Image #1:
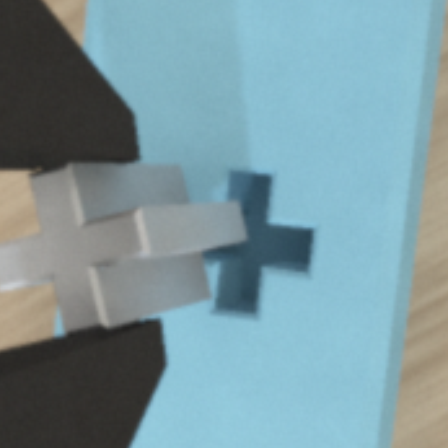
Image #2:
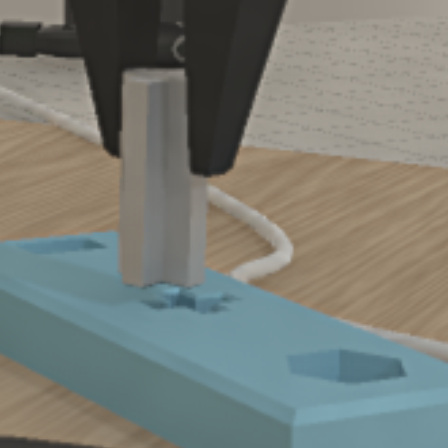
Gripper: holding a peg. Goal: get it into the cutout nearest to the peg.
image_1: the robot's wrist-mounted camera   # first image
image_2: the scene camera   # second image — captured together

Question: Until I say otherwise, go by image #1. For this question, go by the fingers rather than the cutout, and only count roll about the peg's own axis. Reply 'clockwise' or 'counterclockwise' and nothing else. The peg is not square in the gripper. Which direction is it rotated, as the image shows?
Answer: counterclockwise
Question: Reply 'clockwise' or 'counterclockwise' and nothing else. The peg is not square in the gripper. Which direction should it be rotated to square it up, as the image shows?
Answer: clockwise
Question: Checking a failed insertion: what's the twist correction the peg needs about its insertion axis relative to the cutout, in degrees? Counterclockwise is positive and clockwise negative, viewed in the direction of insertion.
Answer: -20°
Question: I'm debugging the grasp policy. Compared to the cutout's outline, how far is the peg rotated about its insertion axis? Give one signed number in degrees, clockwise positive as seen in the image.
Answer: -20°
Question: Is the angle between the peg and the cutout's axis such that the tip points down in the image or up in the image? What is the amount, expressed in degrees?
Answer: 0°
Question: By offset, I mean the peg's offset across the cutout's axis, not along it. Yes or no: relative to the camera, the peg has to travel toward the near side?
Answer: Yes
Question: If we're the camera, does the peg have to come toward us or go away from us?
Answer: toward us
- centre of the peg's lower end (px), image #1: x=179, y=235
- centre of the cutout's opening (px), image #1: x=241, y=242
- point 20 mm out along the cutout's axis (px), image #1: x=188, y=251
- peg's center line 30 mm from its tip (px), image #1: x=80, y=248
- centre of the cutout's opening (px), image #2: x=191, y=300
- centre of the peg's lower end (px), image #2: x=160, y=280
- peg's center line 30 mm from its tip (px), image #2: x=166, y=96
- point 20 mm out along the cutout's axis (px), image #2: x=195, y=180
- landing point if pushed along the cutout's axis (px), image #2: x=159, y=304
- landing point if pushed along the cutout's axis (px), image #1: x=190, y=234
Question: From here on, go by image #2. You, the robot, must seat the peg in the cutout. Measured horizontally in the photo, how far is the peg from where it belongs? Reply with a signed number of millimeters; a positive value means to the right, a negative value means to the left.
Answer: -5 mm
